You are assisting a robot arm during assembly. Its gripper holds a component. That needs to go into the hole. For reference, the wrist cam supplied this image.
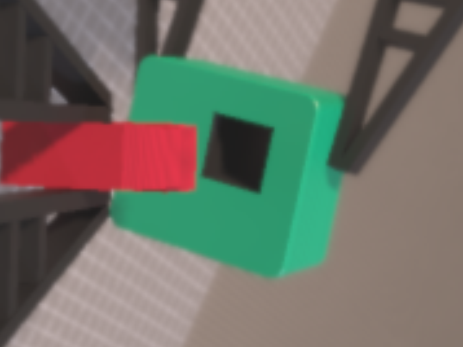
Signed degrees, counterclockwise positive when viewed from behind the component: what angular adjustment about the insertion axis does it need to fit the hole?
-12

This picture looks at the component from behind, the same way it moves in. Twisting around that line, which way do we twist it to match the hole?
Clockwise.

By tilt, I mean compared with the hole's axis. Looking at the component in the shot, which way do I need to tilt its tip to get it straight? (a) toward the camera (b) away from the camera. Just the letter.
a

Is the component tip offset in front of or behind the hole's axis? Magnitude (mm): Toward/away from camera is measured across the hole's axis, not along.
Behind, 4.8 mm

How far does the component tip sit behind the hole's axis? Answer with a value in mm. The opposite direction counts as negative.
4.8

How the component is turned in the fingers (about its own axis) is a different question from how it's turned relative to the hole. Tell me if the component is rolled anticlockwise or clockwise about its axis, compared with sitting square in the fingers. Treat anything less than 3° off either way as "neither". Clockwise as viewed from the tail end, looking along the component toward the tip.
neither

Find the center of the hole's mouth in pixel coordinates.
(236, 152)

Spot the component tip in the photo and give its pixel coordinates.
(166, 157)

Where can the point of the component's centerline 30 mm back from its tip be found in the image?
(82, 155)

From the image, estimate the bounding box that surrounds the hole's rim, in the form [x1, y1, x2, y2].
[200, 111, 274, 194]

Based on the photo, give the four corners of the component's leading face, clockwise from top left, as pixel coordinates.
(139, 126), (196, 127), (194, 188), (137, 186)

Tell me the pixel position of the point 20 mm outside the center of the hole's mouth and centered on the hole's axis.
(171, 157)

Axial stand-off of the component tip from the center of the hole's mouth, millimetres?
12.8 mm

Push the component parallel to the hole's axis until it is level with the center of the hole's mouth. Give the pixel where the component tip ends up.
(208, 154)
